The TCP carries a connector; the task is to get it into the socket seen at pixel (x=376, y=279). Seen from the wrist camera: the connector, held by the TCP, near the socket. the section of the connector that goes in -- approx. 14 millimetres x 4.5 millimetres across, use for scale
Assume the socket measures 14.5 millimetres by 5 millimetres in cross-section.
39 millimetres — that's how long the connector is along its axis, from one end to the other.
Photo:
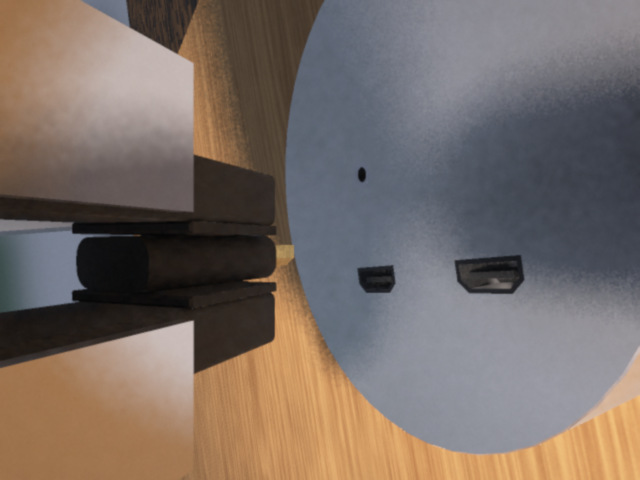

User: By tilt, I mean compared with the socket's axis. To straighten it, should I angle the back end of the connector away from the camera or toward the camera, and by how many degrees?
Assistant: Away from the camera, 29 degrees

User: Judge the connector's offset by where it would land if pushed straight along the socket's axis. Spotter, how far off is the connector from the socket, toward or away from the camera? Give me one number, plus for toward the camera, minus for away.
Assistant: +3.7 mm

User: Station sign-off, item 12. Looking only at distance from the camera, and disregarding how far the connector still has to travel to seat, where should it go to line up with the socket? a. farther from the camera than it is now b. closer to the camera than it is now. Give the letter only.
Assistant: a

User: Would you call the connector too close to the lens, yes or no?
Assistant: Yes

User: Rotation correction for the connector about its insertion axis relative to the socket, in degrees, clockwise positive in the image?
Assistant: -7

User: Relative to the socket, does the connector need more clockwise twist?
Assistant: No.

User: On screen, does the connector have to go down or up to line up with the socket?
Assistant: Down
